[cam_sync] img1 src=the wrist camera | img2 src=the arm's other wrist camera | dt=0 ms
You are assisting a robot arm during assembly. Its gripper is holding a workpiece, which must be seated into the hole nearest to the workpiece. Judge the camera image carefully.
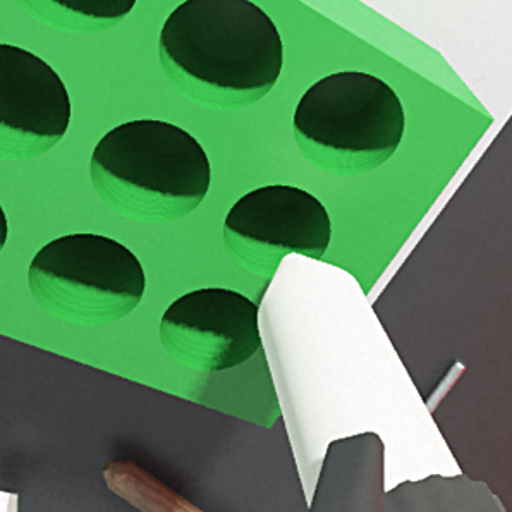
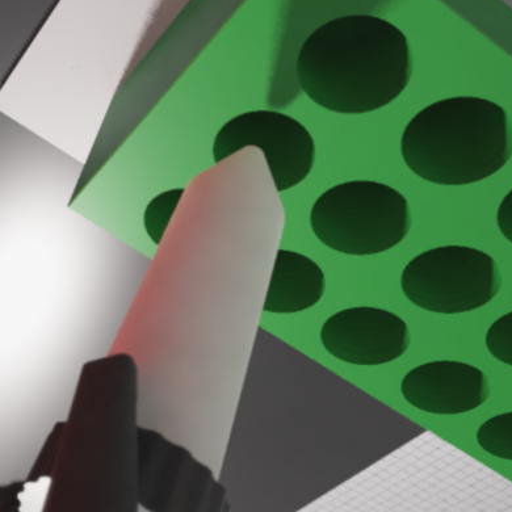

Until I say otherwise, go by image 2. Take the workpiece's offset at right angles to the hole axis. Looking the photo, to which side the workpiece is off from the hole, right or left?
Left
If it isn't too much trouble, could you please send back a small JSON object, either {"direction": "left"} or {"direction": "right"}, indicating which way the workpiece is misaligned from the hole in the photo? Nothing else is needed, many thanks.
{"direction": "left"}
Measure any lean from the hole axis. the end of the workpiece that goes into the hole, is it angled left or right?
right
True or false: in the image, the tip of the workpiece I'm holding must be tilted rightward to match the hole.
False
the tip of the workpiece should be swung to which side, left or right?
left
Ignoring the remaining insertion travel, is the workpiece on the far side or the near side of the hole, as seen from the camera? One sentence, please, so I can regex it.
It is on the near side.
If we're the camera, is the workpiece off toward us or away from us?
toward us
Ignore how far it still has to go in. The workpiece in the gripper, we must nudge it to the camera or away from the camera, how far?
Away from the camera, 4.1 mm.
